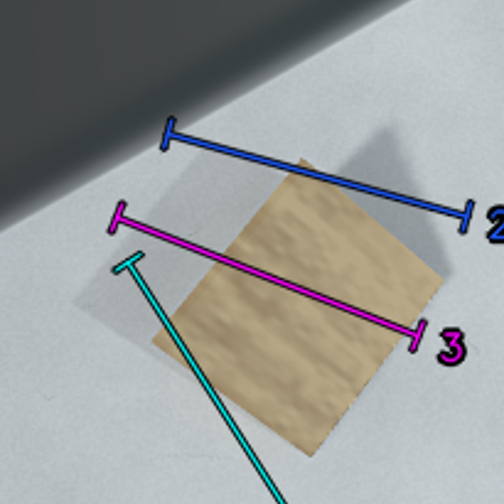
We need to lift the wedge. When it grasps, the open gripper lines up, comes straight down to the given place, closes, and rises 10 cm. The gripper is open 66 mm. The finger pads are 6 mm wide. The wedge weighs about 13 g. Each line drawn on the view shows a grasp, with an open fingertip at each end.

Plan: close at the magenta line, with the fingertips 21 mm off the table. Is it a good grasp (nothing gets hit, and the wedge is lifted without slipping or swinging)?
No.
